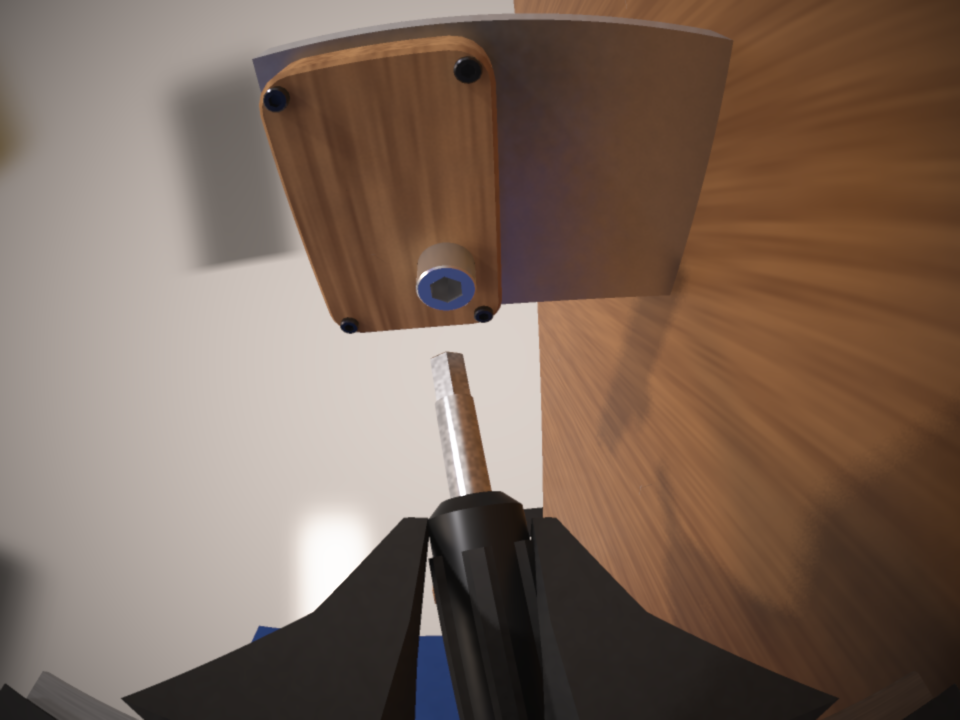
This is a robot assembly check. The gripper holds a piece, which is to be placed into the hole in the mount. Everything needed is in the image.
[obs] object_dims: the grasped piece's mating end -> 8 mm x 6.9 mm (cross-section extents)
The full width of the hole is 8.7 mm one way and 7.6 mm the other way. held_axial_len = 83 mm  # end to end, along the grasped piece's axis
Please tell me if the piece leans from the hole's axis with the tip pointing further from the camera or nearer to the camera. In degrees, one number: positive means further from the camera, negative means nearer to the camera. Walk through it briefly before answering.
If it were straight, the piece would be seen about 51° from end-on
It's seen about 62° from end-on
Its tail end leans 62 - 51 = 11° further from the camera, so its tip points nearer to the camera
Answer: -11
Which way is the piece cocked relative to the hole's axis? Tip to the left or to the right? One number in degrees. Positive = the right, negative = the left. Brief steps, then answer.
Tip at (446,359)
50 mm back along its center line: (491,601)
If it were straight, that would be at (452,603)
The difference has a component of 41.9 px to the right
At about 5.91 px/mm, that's 41.9 / 5.91 = 7.1 mm
Its tail end leans asin(7.1 / 50) = 8° that way, so its tip points to the left
Answer: -8
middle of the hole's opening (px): (446,290)
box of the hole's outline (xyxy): [430, 277, 462, 302]
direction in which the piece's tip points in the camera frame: [-0.19, -0.87, 0.45]
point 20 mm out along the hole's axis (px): (446,352)
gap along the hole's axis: 21.8 mm
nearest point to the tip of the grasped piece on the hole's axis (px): (446,358)
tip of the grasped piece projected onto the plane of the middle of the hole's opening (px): (446,290)
